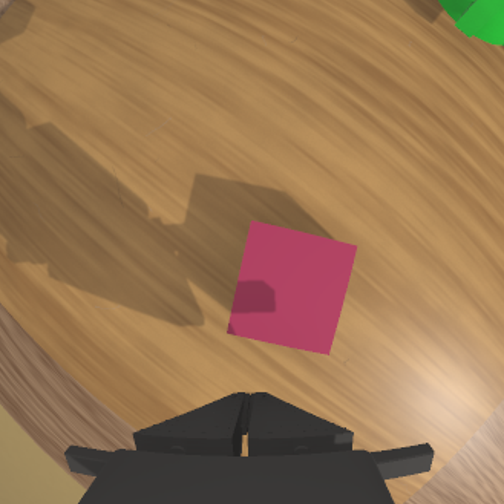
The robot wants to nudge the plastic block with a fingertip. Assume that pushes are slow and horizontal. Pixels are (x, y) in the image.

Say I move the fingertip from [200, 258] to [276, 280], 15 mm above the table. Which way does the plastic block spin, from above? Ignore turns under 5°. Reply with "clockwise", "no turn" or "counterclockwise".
no turn
